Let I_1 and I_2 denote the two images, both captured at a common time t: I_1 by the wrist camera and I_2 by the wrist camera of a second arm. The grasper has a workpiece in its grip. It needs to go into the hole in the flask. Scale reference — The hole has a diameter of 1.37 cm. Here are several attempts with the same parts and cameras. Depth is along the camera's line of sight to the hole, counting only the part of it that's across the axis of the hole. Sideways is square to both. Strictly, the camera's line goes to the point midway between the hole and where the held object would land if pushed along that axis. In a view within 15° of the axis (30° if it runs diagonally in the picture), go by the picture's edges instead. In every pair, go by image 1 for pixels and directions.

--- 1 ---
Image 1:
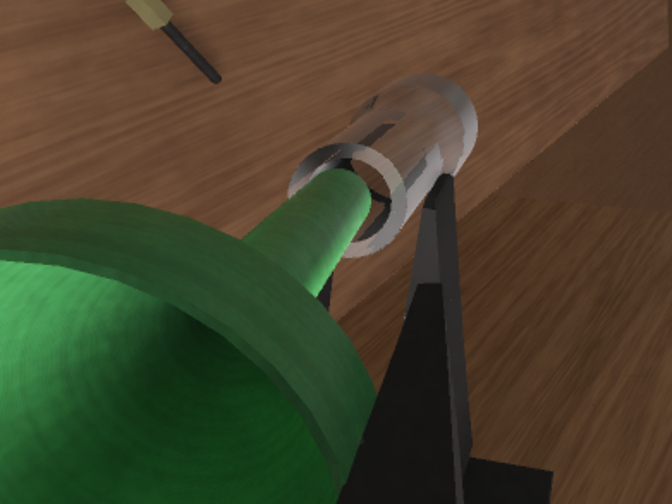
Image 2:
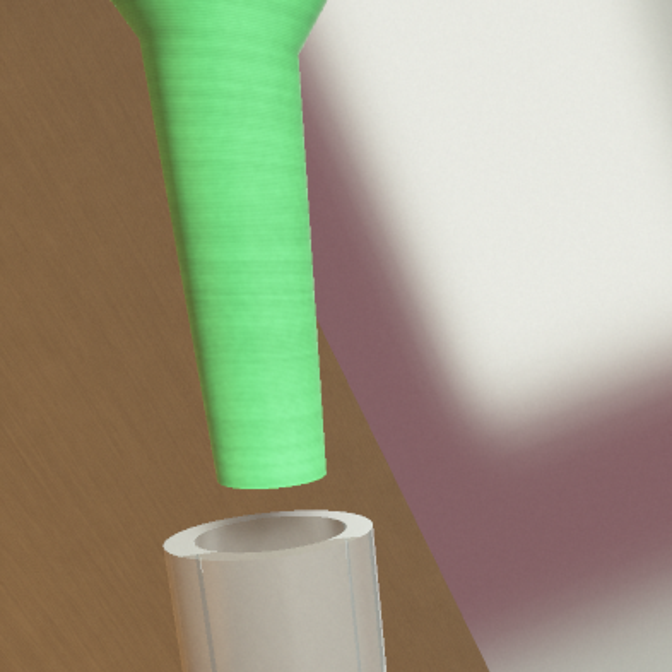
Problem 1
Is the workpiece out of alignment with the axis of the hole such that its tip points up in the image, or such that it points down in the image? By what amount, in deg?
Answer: Up, 3°

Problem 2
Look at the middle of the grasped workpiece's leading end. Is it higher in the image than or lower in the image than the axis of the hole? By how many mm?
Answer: Higher, 1.8 mm
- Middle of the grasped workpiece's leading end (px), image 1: (338, 199)
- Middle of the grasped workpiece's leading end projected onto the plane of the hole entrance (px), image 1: (348, 189)

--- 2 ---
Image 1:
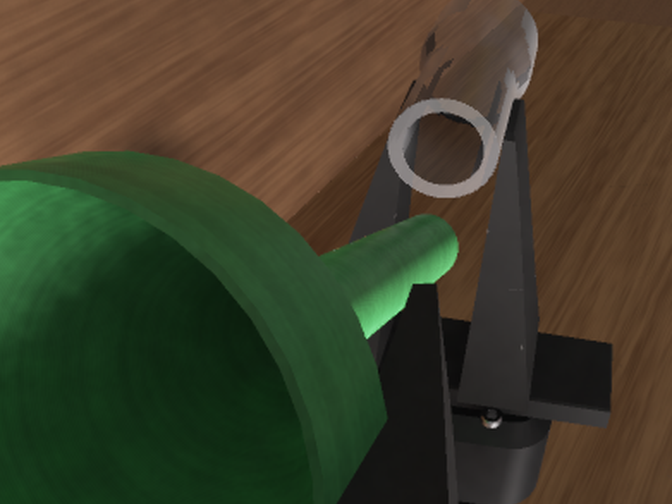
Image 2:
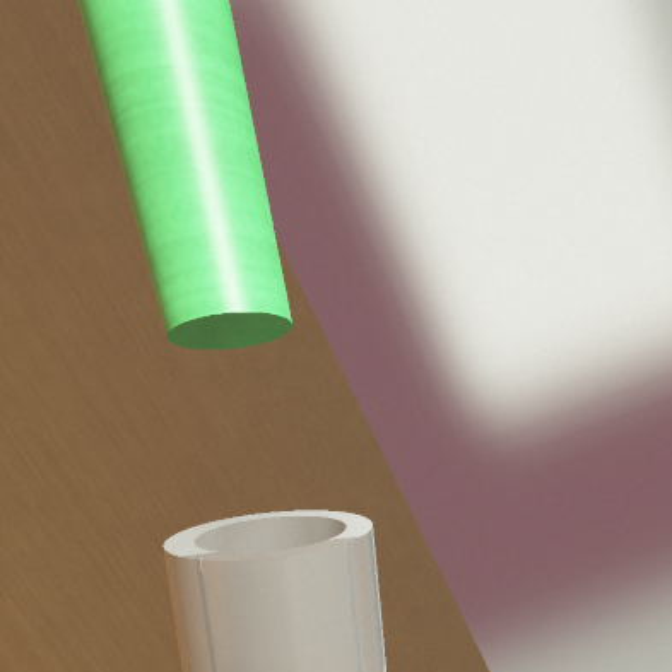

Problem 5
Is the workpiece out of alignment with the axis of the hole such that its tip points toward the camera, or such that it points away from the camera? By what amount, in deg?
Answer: Away, 14°

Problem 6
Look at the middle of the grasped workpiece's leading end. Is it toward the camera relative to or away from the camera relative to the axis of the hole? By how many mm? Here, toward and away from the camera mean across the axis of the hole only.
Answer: Away, 6.0 mm
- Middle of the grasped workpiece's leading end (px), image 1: (427, 246)
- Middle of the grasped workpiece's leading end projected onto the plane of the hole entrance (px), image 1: (448, 184)
